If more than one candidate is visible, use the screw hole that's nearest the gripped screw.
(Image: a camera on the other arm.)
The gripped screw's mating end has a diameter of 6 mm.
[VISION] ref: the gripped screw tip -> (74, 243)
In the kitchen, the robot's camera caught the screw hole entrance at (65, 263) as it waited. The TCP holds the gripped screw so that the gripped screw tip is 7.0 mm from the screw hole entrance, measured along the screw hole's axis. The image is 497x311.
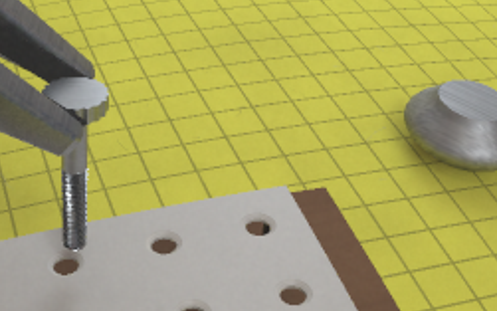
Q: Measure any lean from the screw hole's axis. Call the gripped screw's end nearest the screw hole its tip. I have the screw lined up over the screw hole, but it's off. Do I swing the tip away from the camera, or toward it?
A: Away from the camera.

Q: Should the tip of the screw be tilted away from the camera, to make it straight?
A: Yes
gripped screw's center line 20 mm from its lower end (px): (74, 177)
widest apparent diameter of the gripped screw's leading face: 23 px
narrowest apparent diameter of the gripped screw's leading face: 15 px
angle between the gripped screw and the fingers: 54°
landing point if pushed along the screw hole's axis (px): (77, 263)
